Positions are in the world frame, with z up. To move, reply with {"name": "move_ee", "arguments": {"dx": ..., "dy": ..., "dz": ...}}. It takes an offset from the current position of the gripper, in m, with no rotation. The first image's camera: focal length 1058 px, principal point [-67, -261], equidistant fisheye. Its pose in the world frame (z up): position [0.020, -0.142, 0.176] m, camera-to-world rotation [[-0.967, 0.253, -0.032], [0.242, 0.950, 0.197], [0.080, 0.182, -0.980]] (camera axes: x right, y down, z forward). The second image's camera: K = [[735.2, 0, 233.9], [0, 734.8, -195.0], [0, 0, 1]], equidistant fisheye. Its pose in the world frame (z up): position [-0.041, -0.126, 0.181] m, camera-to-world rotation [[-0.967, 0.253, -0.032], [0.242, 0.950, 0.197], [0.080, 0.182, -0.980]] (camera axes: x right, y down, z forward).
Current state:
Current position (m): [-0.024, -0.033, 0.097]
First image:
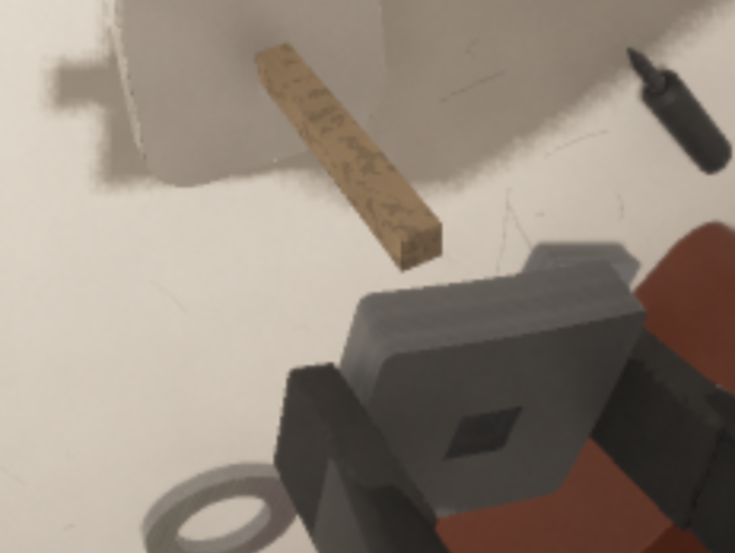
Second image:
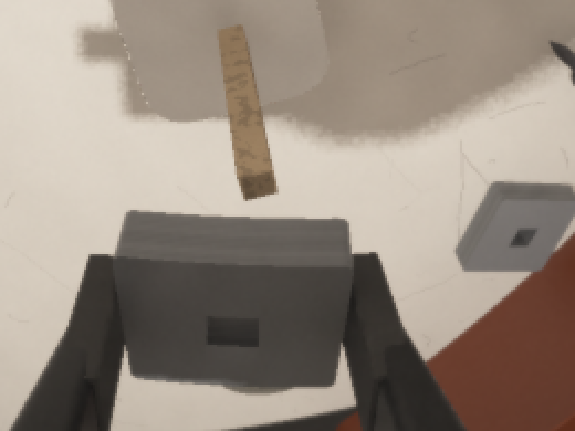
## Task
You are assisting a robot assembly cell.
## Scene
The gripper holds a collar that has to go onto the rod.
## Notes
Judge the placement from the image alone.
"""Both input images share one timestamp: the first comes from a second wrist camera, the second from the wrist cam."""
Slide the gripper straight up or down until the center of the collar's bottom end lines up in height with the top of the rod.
{"name": "move_ee", "arguments": {"dx": 0.000, "dy": 0.000, "dz": -0.023}}
